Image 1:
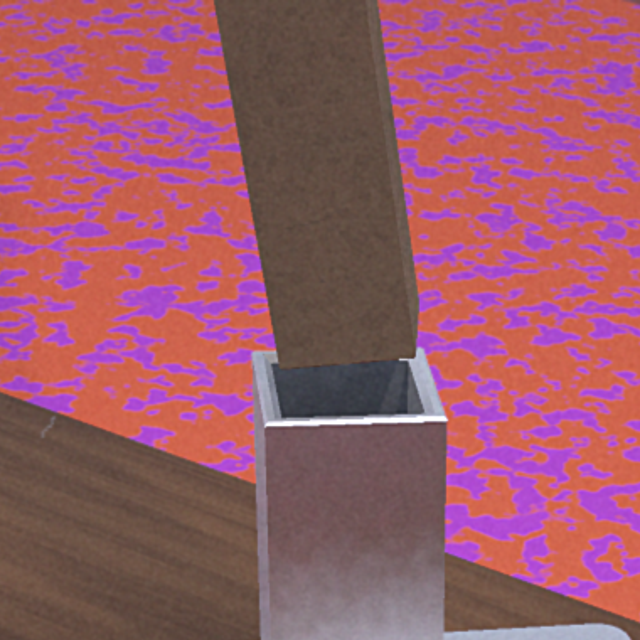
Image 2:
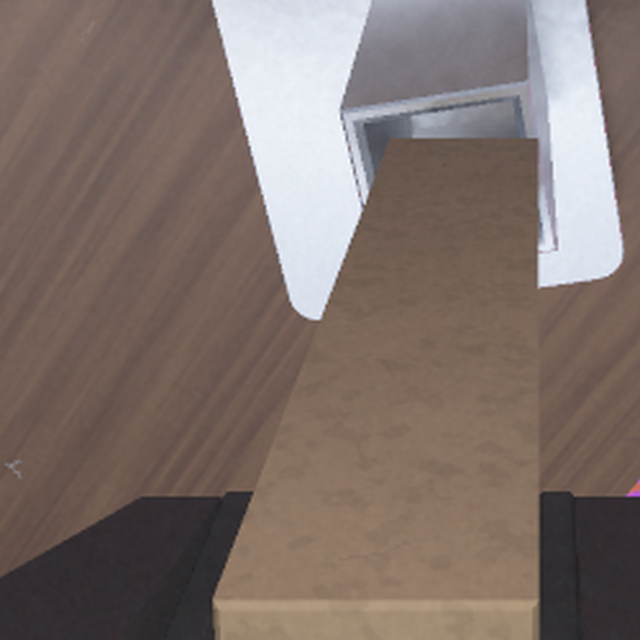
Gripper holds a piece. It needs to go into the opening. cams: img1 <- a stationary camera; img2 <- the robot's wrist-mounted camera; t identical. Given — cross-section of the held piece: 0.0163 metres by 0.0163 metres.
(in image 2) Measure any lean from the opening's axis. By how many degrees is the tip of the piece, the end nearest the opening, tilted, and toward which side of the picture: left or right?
2° to the right

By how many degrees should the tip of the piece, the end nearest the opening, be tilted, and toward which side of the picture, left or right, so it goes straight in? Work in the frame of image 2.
2° to the left

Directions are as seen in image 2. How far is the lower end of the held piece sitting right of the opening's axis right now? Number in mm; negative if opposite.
1.8

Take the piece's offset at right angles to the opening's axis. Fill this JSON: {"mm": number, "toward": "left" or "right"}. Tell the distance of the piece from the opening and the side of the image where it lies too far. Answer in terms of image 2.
{"mm": 1.8, "toward": "right"}

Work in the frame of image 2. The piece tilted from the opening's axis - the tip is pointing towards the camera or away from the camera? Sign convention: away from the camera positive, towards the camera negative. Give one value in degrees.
8

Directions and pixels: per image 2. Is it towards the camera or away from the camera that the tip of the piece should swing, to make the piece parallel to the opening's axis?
Towards

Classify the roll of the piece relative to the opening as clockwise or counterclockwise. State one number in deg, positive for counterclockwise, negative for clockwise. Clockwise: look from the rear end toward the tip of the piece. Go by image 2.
-9
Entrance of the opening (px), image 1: [347, 383]
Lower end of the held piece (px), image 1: [351, 337]
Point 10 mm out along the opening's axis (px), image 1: [346, 307]
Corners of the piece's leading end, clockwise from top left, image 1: [290, 316], [420, 305], [416, 359], [279, 371]
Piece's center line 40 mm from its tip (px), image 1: [300, 14]
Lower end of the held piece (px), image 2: [465, 207]
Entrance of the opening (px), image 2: [450, 183]
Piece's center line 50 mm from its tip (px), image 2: [433, 406]
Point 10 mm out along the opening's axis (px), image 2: [447, 222]
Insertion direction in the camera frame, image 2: [-0.02, -0.39, 0.92]
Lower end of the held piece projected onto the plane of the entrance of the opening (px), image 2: [466, 187]
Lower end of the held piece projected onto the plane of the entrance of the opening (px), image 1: [352, 377]
